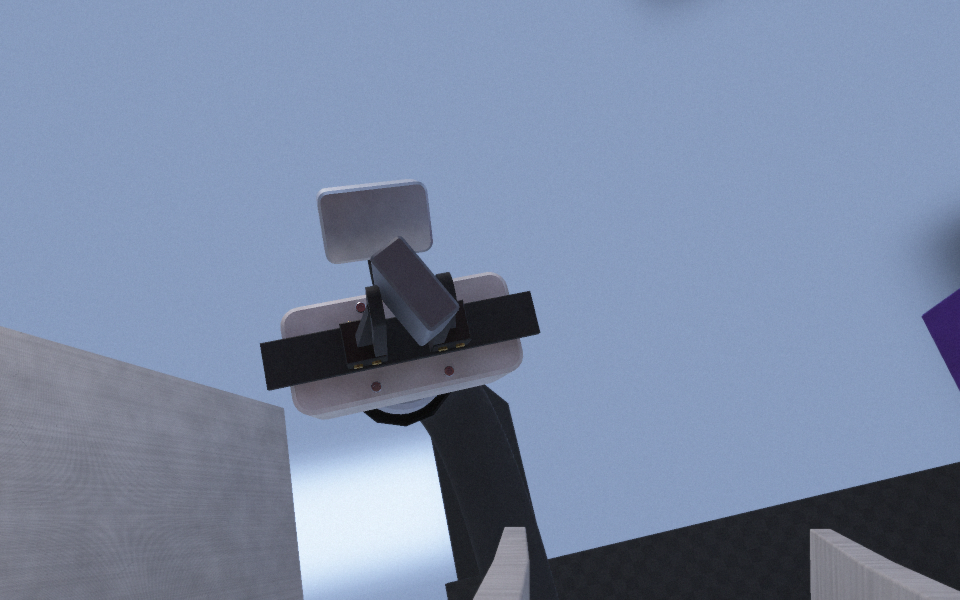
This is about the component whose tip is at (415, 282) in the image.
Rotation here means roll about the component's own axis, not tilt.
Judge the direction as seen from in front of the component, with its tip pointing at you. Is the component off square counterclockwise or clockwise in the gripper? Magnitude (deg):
Counterclockwise, 28 deg

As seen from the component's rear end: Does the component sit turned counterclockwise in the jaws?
No

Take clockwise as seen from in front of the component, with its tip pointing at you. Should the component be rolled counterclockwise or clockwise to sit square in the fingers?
Clockwise

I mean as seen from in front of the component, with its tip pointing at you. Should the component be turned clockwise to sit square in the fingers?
Yes
